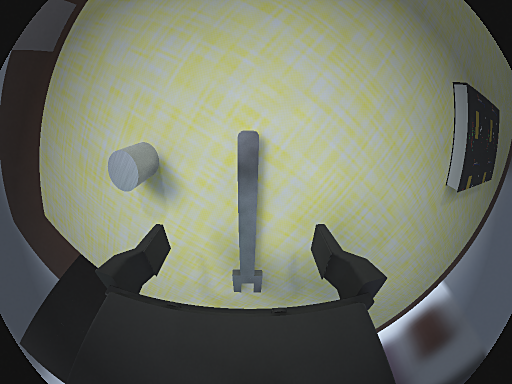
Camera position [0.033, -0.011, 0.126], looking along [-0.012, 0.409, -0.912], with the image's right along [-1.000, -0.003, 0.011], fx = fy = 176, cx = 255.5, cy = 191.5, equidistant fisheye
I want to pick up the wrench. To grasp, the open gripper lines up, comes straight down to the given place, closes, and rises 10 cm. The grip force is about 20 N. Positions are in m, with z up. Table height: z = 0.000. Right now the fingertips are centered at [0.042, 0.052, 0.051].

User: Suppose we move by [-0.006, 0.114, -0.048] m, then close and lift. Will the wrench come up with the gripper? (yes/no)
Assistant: yes

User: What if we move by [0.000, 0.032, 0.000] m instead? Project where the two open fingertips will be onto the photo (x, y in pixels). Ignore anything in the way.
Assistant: [179, 271] and [304, 272]

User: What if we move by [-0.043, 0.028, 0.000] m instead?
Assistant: [240, 272] and [359, 262]

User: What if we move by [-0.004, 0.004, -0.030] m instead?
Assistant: [189, 217] and [306, 216]

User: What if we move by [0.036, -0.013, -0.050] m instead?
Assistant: [152, 186] and [251, 183]
